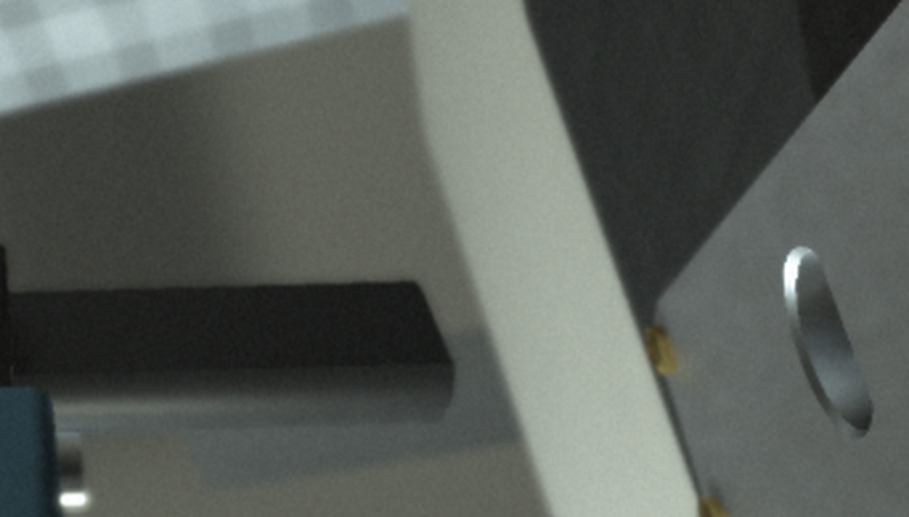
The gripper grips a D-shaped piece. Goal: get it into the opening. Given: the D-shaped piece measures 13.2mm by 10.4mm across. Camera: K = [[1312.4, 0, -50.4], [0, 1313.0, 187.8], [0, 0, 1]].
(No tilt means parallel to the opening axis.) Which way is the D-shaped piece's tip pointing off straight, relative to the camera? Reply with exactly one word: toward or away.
away

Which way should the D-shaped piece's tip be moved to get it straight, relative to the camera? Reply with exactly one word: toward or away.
toward

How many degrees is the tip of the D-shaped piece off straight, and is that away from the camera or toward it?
15.1°, away from the camera

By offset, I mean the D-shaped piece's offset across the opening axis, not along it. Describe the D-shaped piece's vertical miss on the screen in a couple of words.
Too far up

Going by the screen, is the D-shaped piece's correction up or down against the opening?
The correction is down on the screen.

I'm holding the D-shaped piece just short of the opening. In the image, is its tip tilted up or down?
Down

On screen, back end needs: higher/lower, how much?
Lower, 8.2°

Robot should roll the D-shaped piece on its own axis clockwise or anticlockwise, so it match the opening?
clockwise

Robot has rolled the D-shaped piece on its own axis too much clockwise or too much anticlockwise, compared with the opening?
anticlockwise

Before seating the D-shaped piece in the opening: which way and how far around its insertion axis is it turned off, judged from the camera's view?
counterclockwise 33.9°
